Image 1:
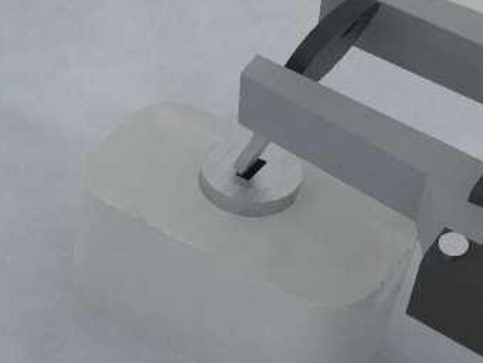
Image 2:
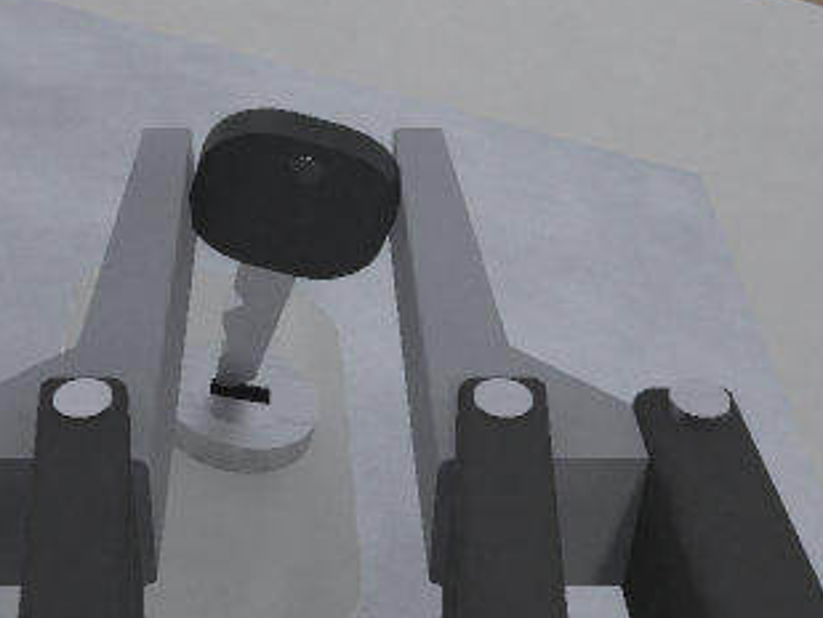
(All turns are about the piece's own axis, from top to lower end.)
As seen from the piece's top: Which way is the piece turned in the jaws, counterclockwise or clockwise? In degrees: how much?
Clockwise, 8°
